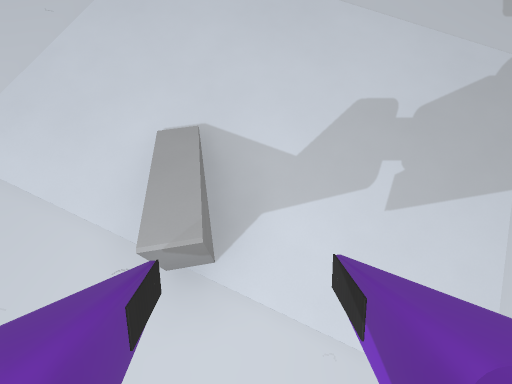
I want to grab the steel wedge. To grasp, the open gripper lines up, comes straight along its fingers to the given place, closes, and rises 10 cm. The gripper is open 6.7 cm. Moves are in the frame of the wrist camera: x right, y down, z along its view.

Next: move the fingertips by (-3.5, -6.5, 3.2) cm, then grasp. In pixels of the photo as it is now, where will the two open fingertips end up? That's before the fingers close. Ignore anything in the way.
(110, 127) and (246, 125)

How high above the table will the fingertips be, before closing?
3.3 cm

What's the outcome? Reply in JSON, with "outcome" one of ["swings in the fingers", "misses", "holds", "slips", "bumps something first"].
{"outcome": "misses"}

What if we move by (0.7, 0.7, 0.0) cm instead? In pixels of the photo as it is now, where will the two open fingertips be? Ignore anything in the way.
(179, 295) and (350, 289)

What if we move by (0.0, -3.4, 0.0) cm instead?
(160, 187) and (332, 184)

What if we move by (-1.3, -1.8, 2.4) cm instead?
(149, 222) and (292, 218)
